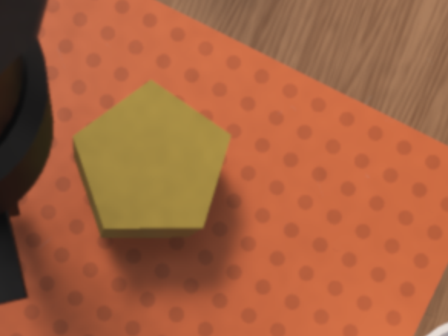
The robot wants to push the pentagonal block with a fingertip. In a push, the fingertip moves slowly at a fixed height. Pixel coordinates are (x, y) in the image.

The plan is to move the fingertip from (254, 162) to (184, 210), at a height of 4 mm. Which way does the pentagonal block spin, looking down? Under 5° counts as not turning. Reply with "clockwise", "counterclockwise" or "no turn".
clockwise

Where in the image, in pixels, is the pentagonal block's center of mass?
(147, 170)
